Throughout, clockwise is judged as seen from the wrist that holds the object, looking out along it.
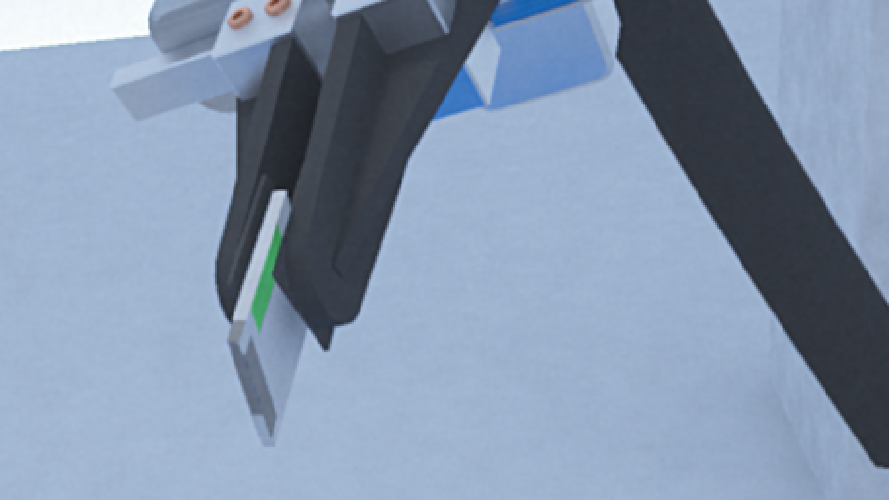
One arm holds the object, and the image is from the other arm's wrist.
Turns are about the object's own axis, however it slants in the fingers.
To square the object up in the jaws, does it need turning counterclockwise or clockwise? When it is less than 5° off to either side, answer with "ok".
clockwise
